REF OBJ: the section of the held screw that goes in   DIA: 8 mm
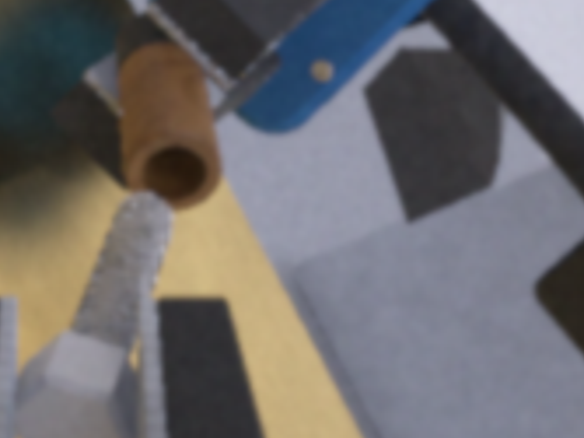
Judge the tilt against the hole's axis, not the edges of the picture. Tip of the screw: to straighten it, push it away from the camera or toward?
Toward

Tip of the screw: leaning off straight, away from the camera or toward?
Away

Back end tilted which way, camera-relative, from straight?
Toward the camera.

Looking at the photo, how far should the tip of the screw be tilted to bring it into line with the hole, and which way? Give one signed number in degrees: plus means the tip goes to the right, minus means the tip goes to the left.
-15°

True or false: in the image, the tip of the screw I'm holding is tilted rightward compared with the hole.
True

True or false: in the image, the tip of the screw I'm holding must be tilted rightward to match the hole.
False

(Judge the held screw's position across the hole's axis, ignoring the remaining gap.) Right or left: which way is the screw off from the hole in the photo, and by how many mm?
Left, 4.5 mm
